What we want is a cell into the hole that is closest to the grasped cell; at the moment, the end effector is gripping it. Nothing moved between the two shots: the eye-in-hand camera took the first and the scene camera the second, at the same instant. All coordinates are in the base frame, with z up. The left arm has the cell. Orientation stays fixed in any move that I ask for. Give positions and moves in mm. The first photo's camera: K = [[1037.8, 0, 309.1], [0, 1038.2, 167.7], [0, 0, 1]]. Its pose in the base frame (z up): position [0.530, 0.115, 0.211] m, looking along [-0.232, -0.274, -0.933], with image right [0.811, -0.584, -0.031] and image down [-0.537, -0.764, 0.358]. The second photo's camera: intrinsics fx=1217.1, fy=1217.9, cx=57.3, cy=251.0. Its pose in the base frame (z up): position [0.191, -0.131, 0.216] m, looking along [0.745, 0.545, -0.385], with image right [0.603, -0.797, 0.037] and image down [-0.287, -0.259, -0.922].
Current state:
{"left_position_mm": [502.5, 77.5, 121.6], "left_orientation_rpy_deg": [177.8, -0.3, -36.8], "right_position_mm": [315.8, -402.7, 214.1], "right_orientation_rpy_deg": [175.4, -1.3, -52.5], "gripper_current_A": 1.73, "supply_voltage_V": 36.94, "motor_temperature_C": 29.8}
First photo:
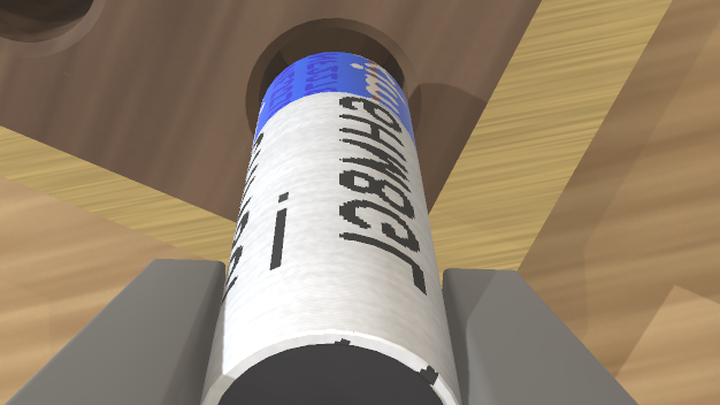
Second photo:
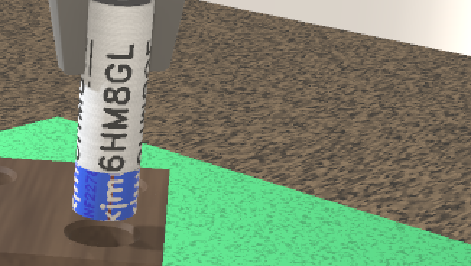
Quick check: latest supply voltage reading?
36.94 V
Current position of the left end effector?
[502.5, 77.5, 121.6]
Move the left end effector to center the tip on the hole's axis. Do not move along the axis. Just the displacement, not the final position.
[-0.1, 0.3, 0.0]
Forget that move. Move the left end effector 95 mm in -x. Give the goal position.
[407.5, 77.5, 121.6]
